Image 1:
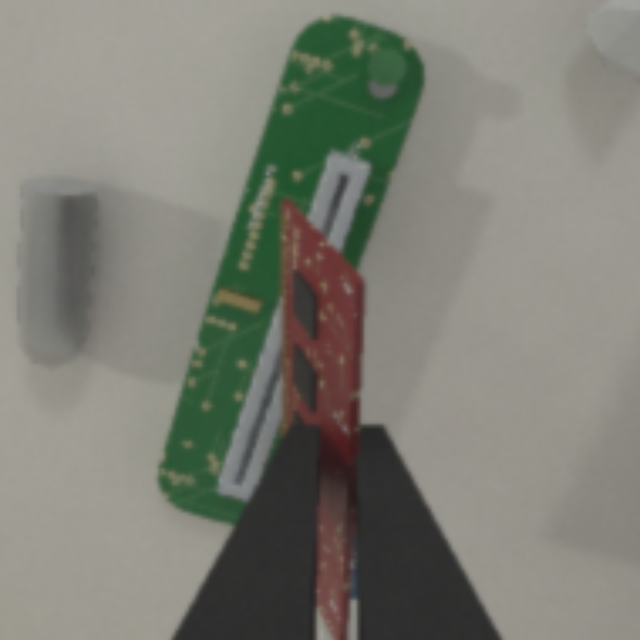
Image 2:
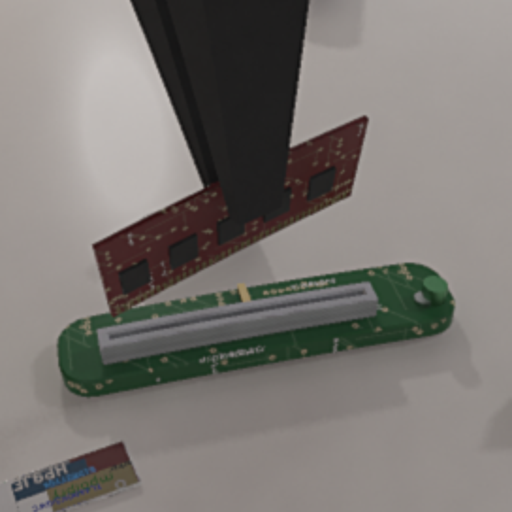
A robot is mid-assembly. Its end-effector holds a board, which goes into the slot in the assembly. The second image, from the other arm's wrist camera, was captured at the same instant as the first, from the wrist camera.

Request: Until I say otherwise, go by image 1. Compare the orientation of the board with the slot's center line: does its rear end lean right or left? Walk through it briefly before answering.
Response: Leading end at (284, 388)
30 mm back along its center line: (341, 482)
If it were straight, that would be at (279, 467)
The difference has a component of 63.0 px right
At about 6.19 px/mm, that's 63.0 / 6.19 = 10.2 mm
Its rear end leans asin(10.2 / 30) = 20° that way, so its leading end points left
So: right
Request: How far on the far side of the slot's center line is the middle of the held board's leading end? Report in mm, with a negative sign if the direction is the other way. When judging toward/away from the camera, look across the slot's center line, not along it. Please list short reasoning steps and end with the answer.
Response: Image 1: leading end at (284, 388), slot at (287, 343)
Image 2: leading end at (235, 250), slot at (238, 311)
Let g be the gap along the axis, d the offset away from image 1's camera, and s the offset to the right in image 1
s ≈ 0.1 mm
In image 1 it looks 8.7 mm out along the axis: 0.38 g + 0.93 d = 8.7
In image 2 it looks 16.8 mm out along the axis: 0.74 g - 0.28 d - 0.61 s = 16.8
Solving: g = 22.8 mm, d = 0.0 mm
So: 0.0
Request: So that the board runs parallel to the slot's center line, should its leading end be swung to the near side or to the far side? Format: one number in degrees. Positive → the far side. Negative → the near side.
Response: 6
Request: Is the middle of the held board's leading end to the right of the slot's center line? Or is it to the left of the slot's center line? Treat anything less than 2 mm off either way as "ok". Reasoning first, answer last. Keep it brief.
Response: Leading end at (284, 388), slot at (287, 343)
Gap along the axis ≈ 22.8 mm
Pushed straight in, it lands at (288, 343)
Its miss has a component of 0.7 px right
Scale that way ≈ 4.63 px/mm
Offset = 0.7 / 4.63 = 0.2 mm
So: ok
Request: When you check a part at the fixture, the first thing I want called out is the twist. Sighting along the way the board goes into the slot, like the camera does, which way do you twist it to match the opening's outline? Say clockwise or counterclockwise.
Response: clockwise
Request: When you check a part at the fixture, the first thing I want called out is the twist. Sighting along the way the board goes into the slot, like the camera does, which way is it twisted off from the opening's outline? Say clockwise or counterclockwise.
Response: counterclockwise
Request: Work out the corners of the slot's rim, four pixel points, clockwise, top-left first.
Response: (339, 180), (348, 183), (243, 483), (235, 481)
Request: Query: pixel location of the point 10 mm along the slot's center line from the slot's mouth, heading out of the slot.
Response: (286, 361)
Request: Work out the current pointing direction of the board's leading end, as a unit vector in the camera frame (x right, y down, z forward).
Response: [-0.35, -0.40, 0.84]
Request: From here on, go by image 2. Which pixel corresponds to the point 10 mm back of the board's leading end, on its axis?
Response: (235, 230)
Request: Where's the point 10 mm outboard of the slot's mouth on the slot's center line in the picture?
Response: (237, 285)
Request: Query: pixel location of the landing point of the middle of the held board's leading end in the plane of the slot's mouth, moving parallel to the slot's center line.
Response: (238, 312)
